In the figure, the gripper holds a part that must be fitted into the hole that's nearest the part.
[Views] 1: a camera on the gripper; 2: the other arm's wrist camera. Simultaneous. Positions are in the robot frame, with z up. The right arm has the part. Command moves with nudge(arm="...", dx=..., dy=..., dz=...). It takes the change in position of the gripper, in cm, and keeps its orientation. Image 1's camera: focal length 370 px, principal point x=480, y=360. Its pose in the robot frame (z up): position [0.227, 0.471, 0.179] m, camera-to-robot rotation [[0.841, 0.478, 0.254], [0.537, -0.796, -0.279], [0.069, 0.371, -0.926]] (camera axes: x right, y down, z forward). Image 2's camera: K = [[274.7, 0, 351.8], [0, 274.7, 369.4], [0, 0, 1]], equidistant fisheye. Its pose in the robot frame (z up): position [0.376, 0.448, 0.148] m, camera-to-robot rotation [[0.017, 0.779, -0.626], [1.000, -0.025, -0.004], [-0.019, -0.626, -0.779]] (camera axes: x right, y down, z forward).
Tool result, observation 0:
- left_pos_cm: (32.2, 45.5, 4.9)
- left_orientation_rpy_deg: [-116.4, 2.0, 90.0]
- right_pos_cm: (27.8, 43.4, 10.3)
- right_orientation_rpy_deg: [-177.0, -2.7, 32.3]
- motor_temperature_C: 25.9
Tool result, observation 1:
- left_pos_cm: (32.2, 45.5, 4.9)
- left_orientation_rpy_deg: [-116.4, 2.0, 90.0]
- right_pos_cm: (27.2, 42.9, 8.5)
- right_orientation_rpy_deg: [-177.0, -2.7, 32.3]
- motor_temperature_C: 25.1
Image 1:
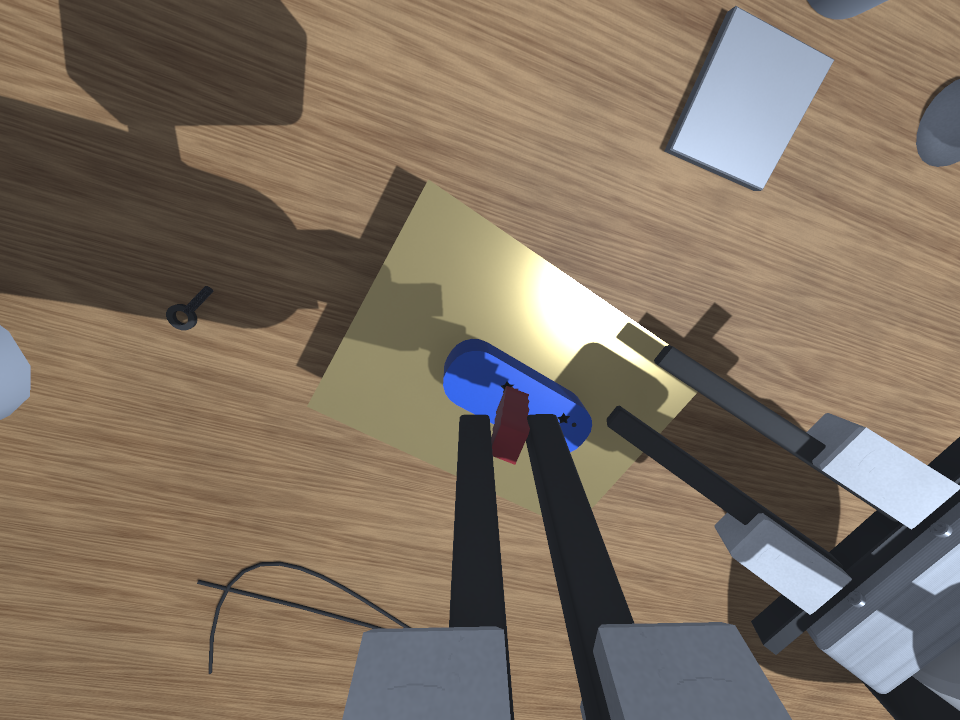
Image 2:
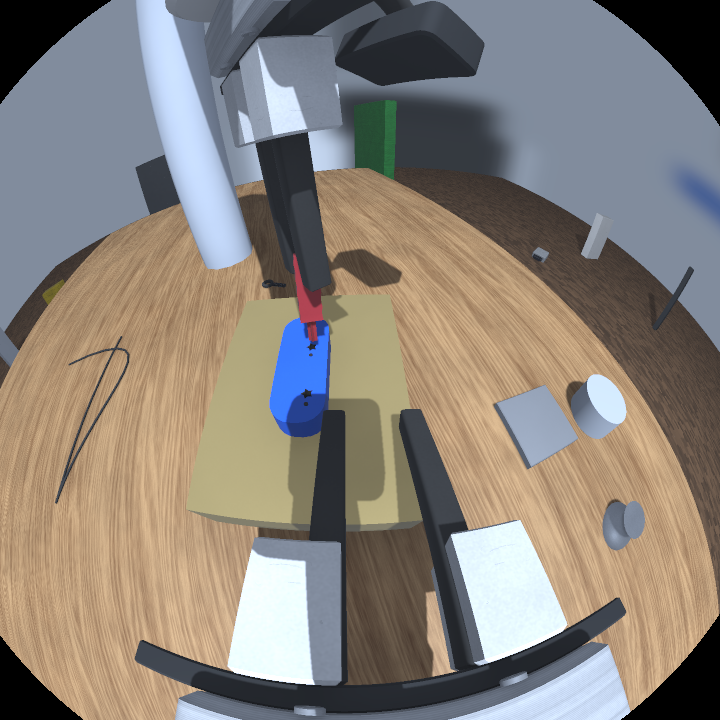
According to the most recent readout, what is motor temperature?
25.1 C

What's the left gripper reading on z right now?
4.9

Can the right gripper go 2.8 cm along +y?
nudge(arm="right", dx=0.0, dy=2.8, dz=0.0)

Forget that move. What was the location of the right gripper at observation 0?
(27.8, 43.4, 10.3)
